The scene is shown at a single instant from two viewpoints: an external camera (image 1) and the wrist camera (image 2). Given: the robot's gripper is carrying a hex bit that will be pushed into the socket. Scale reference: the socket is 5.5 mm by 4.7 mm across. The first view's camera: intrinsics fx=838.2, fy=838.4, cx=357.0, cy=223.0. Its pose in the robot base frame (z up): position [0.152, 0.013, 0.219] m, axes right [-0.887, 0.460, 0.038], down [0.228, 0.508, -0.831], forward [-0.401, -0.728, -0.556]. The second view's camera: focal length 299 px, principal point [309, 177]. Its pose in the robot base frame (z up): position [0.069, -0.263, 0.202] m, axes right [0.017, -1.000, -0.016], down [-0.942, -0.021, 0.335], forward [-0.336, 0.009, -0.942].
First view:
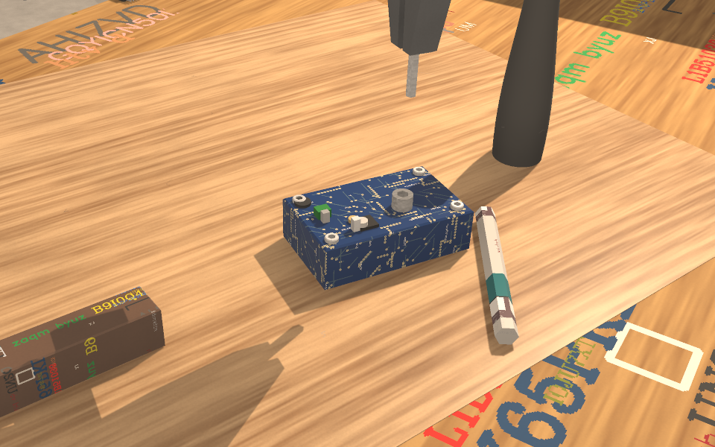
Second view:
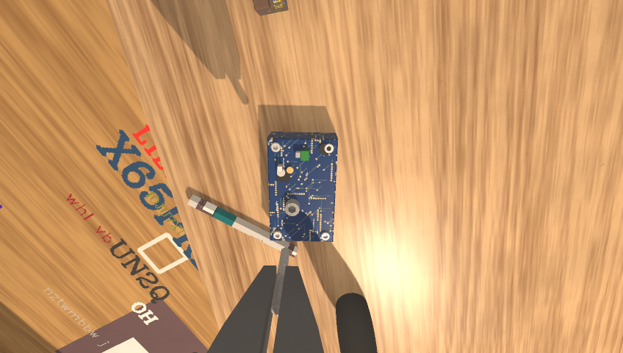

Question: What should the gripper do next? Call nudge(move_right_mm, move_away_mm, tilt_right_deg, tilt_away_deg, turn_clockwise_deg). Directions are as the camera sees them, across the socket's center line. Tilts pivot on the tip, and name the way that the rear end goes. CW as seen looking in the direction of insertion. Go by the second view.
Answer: nudge(0.0, 0.1, 0, 0, 0)
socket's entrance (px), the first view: [402, 194]
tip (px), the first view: [410, 95]
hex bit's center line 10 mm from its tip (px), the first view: [412, 72]
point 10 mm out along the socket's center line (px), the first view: [404, 174]
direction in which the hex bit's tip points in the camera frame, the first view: [-0.04, 0.83, 0.55]
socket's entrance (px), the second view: [292, 209]
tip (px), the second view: [285, 250]
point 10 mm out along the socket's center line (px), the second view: [291, 216]
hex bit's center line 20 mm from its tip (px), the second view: [281, 277]
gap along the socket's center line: 47 mm
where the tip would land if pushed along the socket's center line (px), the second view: [292, 209]
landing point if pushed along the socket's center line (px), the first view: [402, 194]
